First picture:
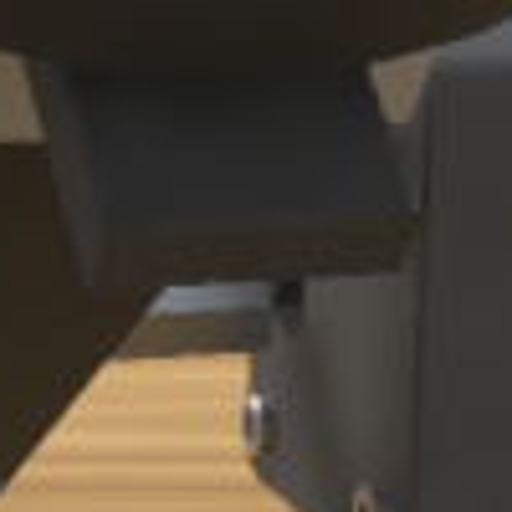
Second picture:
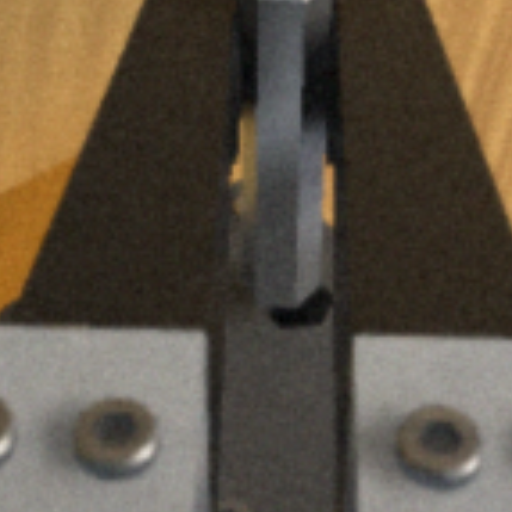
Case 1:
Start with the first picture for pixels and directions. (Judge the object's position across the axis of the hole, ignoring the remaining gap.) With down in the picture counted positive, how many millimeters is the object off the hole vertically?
1.1 mm

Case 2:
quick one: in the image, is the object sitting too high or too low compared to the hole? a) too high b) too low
b

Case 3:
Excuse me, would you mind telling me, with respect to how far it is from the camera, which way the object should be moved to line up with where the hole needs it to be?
Farther from the camera

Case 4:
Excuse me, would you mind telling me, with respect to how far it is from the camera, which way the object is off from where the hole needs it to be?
Too near the camera

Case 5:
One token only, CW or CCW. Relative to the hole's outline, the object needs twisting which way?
CCW

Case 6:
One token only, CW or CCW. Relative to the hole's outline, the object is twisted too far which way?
CW

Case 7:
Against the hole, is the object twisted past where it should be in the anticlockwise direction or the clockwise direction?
clockwise
